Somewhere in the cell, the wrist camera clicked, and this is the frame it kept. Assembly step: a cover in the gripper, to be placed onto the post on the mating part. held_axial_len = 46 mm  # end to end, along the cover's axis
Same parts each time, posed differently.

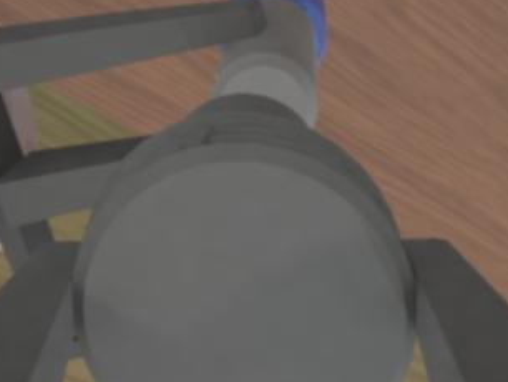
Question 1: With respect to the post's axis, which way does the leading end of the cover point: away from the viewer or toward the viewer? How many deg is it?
0°
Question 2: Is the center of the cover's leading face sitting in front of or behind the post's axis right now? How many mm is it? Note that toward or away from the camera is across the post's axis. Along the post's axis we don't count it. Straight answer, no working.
behind, 0.7 mm
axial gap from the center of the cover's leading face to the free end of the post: 26.1 mm

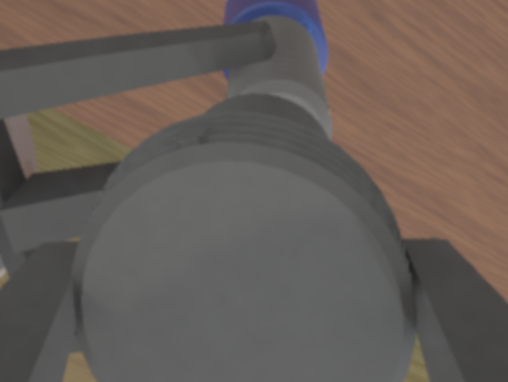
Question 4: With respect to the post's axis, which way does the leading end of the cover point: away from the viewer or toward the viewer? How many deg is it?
0°
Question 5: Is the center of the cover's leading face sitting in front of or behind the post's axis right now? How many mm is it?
in front, 4.7 mm
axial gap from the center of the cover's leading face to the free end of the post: 24.9 mm

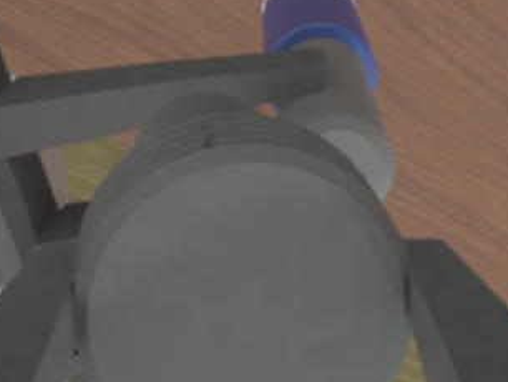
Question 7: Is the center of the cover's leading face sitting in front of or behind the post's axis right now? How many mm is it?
in front, 8.0 mm
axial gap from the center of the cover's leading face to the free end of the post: 12.4 mm

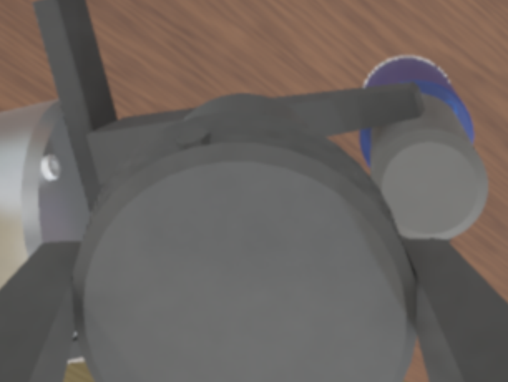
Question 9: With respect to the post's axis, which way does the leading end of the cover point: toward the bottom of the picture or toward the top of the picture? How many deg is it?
up, 11°
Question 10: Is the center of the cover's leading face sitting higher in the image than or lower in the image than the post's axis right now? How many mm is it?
higher, 7.0 mm
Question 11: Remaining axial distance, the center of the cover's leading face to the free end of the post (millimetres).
Unclear when looking along the axis: roughly 11 to 29 mm. A side view would help.

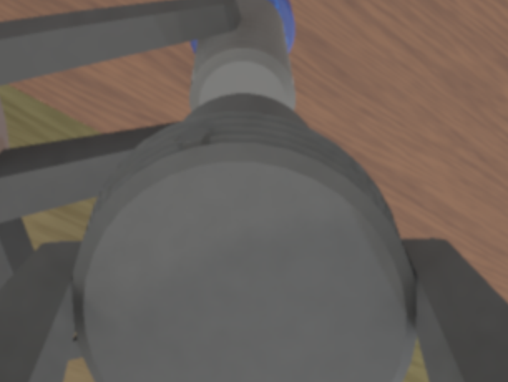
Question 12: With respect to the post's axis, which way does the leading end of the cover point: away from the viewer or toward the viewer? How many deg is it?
0°
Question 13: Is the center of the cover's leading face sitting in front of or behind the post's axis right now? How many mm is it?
0.0 mm
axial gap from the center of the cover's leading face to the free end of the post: 29.9 mm

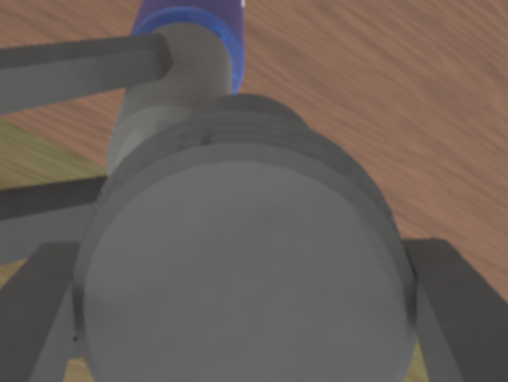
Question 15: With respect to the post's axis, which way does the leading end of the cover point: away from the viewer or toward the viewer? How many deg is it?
away, 1°
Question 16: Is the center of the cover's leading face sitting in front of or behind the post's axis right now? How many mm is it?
in front, 1.8 mm
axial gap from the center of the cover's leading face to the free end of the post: 0.4 mm

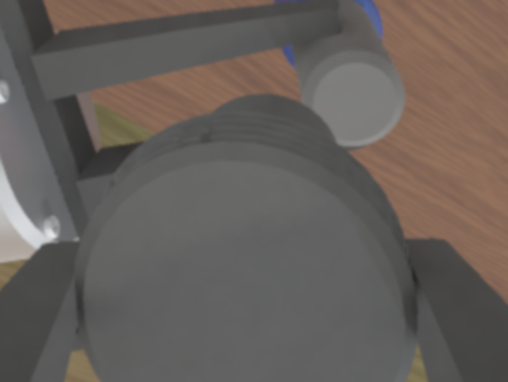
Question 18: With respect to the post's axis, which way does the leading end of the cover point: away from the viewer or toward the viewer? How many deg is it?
away, 1°
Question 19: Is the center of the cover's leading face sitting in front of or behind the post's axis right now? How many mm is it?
in front, 6.7 mm
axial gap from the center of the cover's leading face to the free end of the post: 37.6 mm

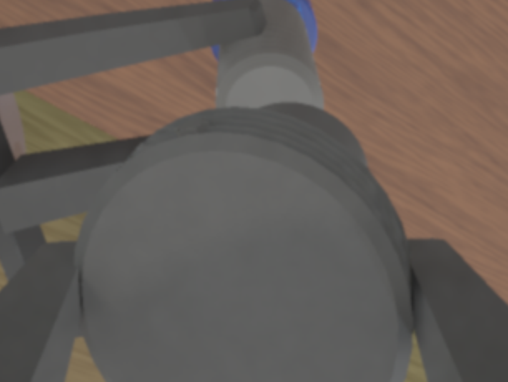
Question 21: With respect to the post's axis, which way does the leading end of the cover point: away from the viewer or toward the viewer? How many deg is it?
away, 4°
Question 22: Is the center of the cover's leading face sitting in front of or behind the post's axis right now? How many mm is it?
behind, 1.8 mm
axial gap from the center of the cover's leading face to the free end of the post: 27.1 mm
